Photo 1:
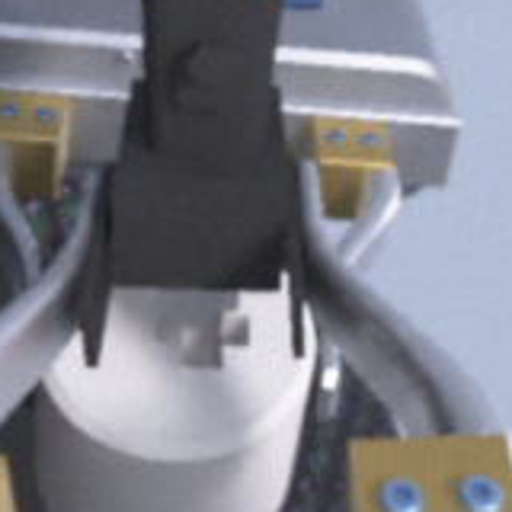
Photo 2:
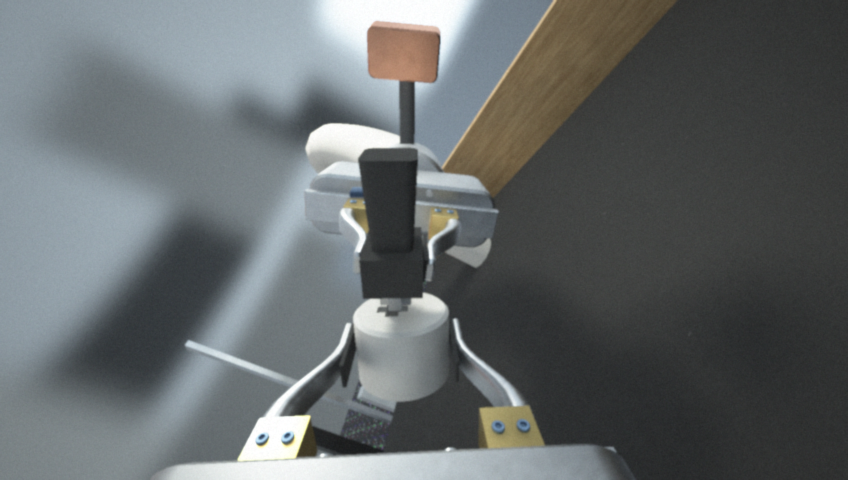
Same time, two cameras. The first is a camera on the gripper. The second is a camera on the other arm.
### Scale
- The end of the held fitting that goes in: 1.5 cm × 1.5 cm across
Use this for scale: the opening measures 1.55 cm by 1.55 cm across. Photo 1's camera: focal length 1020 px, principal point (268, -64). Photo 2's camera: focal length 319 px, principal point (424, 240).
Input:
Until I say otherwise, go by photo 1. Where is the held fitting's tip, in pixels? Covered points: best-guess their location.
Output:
(194, 299)
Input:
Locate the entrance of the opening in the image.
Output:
(203, 328)
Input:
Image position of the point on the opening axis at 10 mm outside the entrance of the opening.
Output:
(209, 287)
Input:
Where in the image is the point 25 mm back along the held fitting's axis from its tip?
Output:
(202, 168)
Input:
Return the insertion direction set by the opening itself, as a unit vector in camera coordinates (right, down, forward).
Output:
[-0.12, 0.86, 0.49]
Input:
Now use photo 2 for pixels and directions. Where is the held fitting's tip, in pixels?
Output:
(396, 301)
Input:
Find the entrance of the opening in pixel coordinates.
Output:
(392, 309)
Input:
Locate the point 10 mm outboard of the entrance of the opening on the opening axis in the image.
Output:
(391, 290)
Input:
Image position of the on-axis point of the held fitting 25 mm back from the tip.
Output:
(394, 257)
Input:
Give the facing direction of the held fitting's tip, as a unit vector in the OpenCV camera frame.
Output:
[0.00, 0.89, 0.45]
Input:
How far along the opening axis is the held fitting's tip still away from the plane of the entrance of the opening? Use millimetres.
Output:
5 mm
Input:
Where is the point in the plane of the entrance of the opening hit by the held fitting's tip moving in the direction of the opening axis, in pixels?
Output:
(396, 310)
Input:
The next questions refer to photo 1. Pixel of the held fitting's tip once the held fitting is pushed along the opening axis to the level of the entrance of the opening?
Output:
(191, 318)
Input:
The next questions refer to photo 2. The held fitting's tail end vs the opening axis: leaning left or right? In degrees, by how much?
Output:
1 degree right
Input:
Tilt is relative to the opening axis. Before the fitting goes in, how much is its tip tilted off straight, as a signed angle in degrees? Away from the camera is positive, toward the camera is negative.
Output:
+12°
